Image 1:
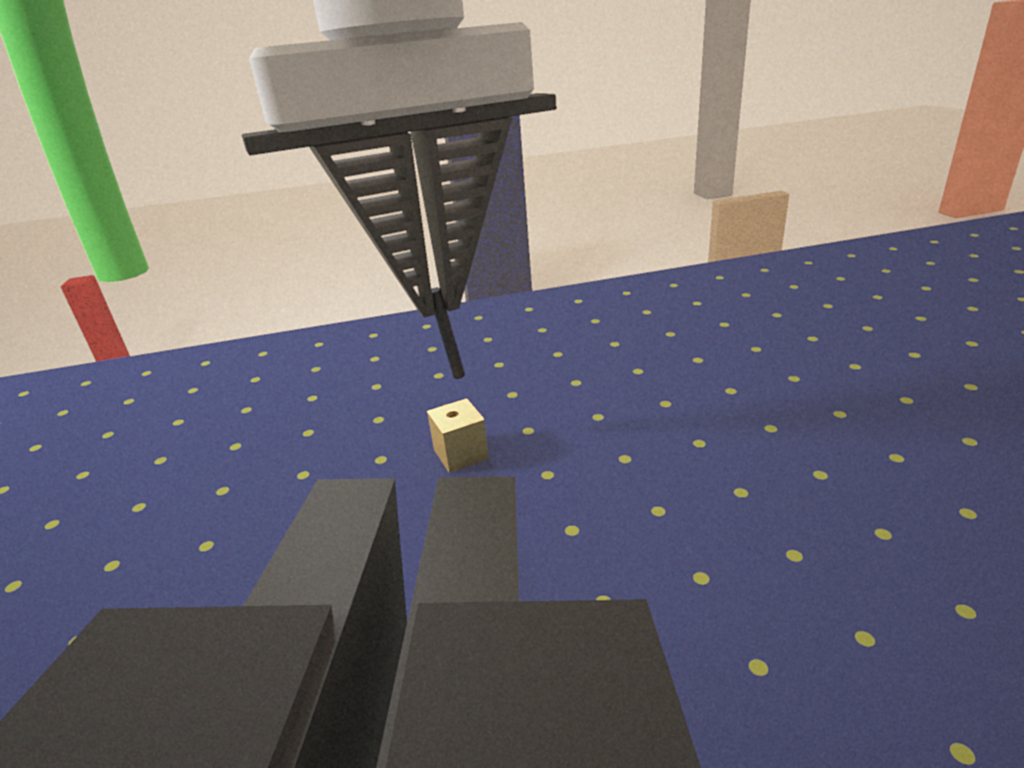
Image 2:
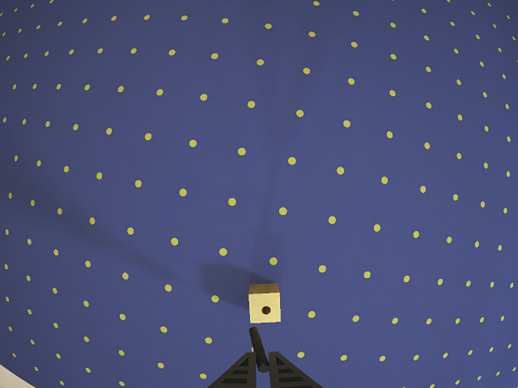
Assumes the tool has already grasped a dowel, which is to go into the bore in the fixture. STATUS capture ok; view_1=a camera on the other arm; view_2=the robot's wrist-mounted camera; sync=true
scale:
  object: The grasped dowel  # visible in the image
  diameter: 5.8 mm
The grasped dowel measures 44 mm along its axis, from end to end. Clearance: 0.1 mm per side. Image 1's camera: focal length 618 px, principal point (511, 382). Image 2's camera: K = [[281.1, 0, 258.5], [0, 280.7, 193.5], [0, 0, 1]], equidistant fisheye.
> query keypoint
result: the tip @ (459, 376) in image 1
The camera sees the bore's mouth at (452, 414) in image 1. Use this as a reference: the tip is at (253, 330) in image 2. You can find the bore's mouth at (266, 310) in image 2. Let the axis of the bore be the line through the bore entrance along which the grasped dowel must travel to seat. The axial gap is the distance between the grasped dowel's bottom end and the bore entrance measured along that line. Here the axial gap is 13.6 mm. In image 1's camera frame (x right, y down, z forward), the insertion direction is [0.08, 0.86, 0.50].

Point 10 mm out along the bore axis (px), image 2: (266, 316)
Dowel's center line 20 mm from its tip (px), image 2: (257, 345)
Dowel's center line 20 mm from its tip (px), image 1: (448, 339)
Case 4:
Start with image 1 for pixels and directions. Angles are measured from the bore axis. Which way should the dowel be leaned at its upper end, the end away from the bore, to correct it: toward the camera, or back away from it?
Back away from it
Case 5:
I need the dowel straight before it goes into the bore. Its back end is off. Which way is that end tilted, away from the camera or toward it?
Toward the camera.
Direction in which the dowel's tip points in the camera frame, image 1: [0.20, 0.82, 0.54]
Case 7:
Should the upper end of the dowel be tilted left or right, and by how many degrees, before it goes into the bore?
Right, 7 degrees
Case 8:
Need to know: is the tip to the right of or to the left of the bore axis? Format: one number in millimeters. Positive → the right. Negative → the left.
6
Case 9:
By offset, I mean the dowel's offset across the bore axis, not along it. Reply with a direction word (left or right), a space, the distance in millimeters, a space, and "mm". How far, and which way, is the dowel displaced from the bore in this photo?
right 6 mm
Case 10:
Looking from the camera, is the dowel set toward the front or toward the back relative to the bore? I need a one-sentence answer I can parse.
It is set toward the back.
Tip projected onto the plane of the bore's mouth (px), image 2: (253, 321)
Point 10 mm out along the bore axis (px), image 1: (449, 395)
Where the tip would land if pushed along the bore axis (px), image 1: (463, 401)
